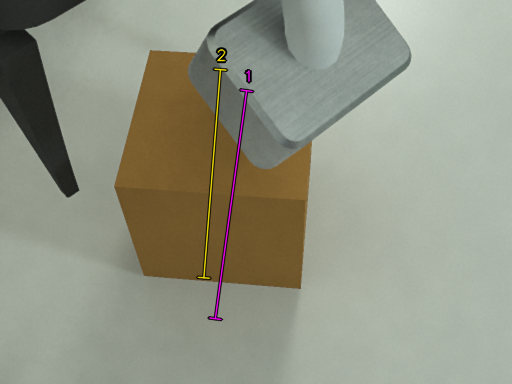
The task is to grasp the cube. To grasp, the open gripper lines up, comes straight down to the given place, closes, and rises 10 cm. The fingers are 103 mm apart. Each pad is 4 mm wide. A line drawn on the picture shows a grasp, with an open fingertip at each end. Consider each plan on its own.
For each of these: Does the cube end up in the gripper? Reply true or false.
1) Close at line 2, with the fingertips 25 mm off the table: true
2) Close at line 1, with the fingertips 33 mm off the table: true
